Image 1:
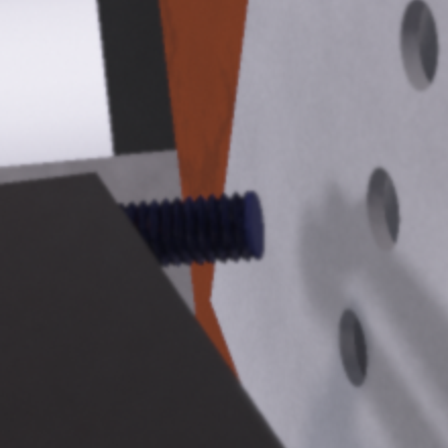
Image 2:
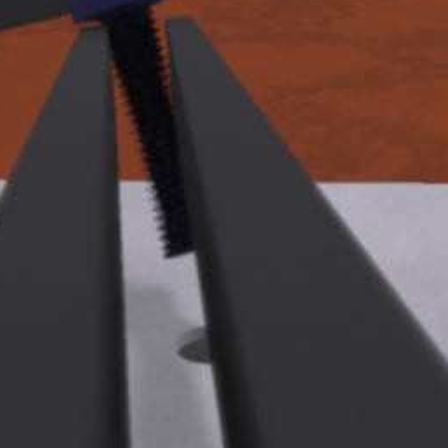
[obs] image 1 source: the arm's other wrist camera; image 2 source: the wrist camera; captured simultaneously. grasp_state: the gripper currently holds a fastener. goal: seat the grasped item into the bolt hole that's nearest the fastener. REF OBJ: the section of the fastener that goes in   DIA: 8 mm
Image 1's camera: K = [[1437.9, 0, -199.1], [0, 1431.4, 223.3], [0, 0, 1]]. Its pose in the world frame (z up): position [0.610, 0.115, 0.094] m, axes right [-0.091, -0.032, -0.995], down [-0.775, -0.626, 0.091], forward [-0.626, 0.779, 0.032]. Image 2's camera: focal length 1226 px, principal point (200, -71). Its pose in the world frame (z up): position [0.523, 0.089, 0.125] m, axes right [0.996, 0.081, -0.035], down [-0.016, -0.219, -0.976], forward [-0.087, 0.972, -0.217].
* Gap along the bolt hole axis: 12.5 mm
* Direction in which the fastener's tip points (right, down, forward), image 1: [0.88, -0.09, -0.47]
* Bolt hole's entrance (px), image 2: (210, 344)
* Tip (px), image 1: (258, 225)
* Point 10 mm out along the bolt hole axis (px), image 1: (288, 218)
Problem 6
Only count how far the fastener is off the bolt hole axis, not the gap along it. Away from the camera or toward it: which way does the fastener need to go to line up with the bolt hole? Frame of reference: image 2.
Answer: toward
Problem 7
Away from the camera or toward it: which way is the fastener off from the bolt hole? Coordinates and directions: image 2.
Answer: away
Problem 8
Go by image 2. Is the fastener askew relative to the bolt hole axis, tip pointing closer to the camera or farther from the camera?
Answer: Closer
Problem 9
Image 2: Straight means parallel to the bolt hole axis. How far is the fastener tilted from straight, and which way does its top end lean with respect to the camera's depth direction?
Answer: 22 degrees, top end away from the camera
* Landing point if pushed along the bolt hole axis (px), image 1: (374, 214)
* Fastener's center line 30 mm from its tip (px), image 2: (129, 29)
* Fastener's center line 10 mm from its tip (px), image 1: (166, 233)
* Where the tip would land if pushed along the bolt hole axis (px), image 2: (195, 337)
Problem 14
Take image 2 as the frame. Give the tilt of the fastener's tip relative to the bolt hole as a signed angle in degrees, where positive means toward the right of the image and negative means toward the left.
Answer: +14°
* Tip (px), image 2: (192, 250)
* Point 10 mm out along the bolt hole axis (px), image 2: (207, 274)
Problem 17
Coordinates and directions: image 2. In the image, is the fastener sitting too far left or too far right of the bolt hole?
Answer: Left
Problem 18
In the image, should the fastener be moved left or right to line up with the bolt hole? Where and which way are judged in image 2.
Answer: Right
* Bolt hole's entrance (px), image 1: (382, 209)
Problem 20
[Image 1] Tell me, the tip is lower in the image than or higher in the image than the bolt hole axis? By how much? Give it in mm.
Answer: Lower, 0.5 mm
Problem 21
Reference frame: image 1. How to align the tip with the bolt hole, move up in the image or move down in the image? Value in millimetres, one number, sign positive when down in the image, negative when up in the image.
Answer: -0.5
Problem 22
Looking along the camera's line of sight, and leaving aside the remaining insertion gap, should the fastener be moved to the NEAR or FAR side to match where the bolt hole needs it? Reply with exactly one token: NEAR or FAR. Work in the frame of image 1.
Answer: NEAR
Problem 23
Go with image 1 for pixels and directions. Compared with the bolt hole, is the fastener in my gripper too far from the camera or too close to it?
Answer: It's too far from the camera.
